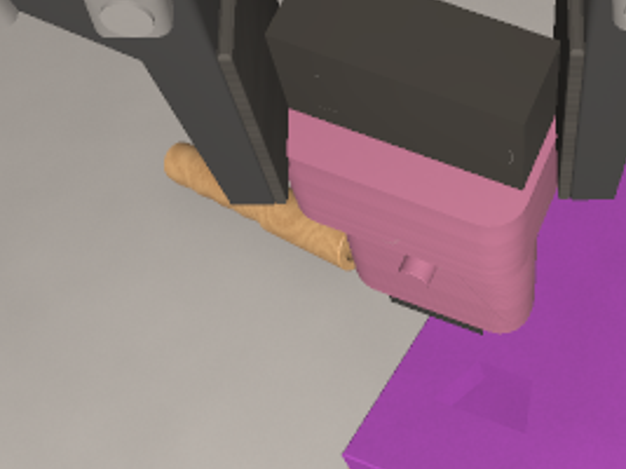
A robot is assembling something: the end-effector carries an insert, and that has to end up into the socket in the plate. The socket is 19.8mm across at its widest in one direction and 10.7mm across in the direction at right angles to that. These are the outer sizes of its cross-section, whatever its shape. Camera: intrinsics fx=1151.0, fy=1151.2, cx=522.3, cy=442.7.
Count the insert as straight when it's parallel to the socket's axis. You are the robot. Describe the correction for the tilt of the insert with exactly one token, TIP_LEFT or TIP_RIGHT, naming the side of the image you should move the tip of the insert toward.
TIP_RIGHT
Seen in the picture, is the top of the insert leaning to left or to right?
right
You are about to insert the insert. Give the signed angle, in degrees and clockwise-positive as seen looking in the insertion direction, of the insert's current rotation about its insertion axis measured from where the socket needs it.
-5.3°
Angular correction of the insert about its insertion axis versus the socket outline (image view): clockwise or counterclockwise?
clockwise
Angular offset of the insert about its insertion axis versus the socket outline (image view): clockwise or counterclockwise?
counterclockwise
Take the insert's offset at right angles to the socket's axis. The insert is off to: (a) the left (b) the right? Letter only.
a
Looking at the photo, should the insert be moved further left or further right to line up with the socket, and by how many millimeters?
Further right, 2.0 mm
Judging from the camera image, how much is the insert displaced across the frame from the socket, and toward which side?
2.0 mm toward the left
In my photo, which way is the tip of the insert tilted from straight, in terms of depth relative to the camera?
Away from the camera
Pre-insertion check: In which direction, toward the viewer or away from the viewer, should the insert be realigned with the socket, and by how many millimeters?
Toward the viewer, 6.5 mm
